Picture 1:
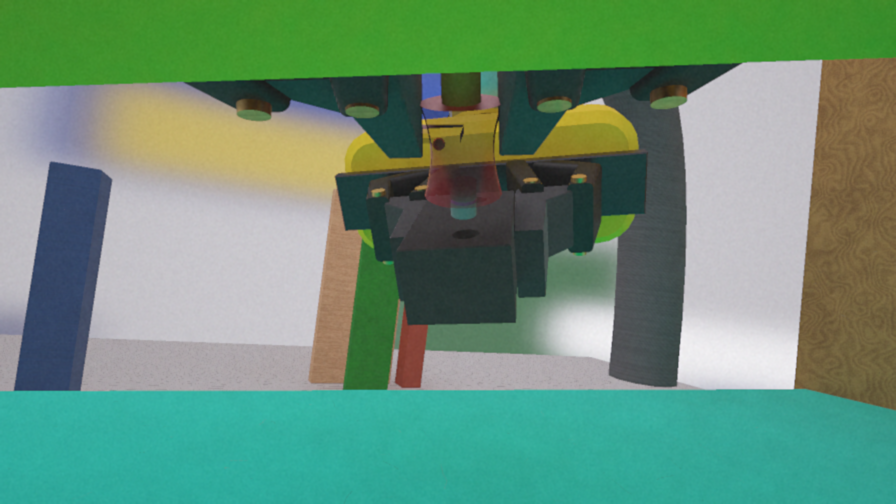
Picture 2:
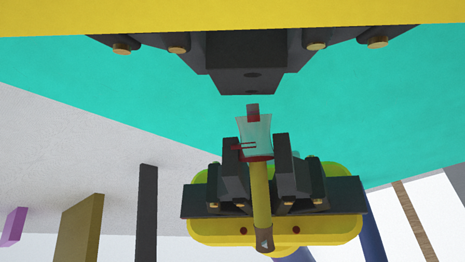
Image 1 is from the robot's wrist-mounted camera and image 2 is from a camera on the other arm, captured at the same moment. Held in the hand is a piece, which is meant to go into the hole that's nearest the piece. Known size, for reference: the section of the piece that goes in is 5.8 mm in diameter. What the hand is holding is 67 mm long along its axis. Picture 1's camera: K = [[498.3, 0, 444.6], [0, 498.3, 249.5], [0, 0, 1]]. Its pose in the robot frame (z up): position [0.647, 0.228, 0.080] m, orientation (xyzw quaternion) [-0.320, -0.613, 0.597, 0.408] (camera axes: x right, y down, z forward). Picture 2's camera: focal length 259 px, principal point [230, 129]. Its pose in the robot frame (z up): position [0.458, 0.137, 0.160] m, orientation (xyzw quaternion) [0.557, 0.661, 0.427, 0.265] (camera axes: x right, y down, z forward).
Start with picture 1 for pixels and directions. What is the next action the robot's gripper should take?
Tilt the piece's back end 4 deg to the left and 7 deg away from the viewer, pivoting on its tip. Move the piece 0.0014 m away from the viewer. Then push it straight in.

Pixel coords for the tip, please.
[463, 214]

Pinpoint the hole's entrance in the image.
[465, 233]

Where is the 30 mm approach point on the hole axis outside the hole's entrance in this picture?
[452, 101]

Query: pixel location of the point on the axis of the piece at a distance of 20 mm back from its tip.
[461, 126]

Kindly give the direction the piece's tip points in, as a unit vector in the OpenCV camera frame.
[0.04, 0.88, 0.47]

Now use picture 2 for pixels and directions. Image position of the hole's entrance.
[251, 91]

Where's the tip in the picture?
[252, 103]

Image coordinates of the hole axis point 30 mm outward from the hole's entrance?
[252, 159]

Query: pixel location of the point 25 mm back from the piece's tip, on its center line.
[257, 158]

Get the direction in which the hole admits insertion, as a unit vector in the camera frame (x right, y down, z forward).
[0.00, -1.00, 0.06]

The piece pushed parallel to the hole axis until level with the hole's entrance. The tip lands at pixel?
[252, 92]

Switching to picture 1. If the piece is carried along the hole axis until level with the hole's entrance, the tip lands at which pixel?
[465, 236]

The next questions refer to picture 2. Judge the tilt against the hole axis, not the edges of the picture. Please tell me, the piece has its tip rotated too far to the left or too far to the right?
Too far to the left.

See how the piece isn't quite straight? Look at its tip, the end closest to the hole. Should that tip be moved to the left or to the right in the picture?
Right
